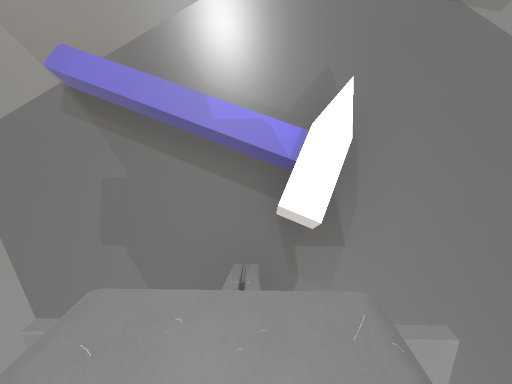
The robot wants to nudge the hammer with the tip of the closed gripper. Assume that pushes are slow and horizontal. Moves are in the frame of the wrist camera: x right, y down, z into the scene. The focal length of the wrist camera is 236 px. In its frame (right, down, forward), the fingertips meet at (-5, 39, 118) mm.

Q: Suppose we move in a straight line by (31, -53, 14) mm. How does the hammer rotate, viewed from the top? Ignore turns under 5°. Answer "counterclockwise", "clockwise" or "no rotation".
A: counterclockwise
